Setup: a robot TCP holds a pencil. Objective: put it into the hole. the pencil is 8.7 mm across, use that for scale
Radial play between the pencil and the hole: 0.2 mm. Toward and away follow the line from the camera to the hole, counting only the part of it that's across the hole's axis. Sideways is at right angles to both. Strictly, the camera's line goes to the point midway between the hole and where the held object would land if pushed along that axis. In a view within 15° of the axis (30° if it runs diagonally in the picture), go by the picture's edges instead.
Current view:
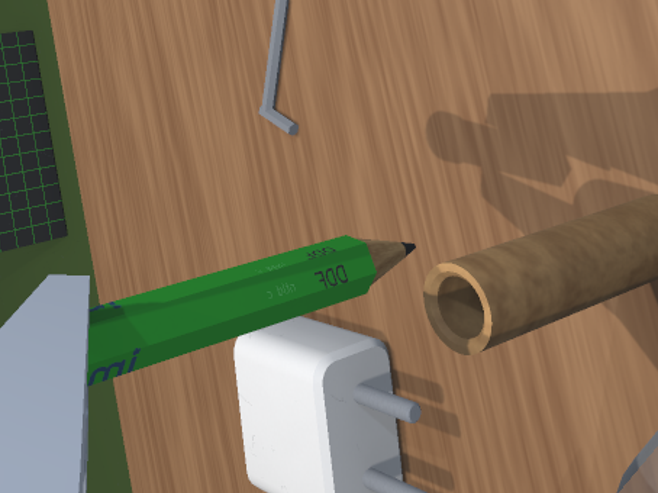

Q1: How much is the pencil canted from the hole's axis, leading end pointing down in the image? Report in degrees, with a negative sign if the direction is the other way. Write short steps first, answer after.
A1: Leading end at [413, 246]
50 mm back along its center line: [123, 335]
If it were straight, that would be at [123, 336]
The difference has a component of 0.4 px up in the image
At about 8.36 px/mm, that's 0.4 / 8.36 = 0.0 mm
Its tail end leans asin(0.0 / 50) = 0° that way
=> 0
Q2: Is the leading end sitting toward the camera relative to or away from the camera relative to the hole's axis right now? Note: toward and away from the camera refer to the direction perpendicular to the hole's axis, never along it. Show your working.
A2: Leading end at [413, 246], hole at [456, 308]
Gap along the axis ≈ 0.2 mm
Pushed straight in, it lands at [414, 246]
Its miss has a component of 17.6 px away from the camera
Scale that way ≈ 4.5 px/mm
Offset = 17.6 / 4.5 = 3.9 mm
=> away
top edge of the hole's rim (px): [444, 277]
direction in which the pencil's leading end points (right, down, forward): [0.82, -0.08, 0.56]
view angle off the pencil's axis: 49 deg
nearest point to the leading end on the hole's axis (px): [455, 309]
